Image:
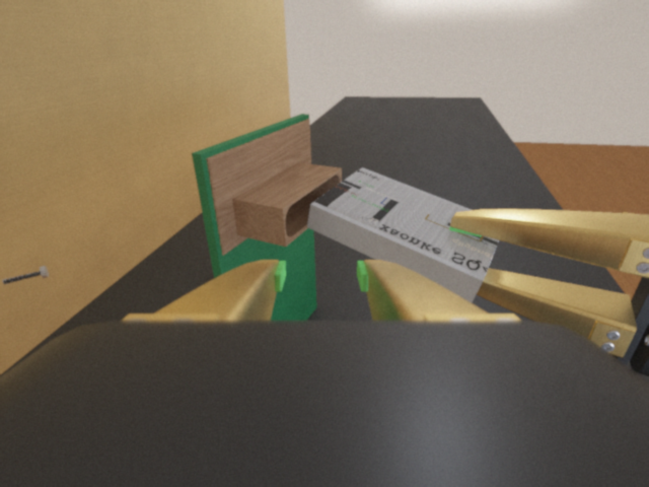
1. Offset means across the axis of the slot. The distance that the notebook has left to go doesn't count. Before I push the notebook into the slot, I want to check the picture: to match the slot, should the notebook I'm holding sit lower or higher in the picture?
lower
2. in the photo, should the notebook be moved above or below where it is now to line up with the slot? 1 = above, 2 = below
2
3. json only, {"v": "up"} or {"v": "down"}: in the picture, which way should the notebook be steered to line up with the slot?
{"v": "down"}
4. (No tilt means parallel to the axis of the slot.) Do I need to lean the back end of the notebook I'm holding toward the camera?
Yes.
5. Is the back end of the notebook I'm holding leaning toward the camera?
No.
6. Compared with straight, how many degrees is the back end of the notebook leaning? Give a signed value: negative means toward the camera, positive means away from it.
+3°
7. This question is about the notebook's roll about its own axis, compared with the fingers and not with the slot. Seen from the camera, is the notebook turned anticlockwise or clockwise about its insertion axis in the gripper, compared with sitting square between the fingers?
Anticlockwise
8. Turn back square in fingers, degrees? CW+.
+2°
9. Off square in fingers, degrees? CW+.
-2°
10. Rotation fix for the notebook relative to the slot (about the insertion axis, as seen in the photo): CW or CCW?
CW
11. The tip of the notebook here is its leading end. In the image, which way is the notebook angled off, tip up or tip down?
Tip up
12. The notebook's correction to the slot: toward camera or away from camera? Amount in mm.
Toward camera, 18.3 mm.
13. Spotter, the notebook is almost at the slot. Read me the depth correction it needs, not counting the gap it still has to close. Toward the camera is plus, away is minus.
+18.3 mm
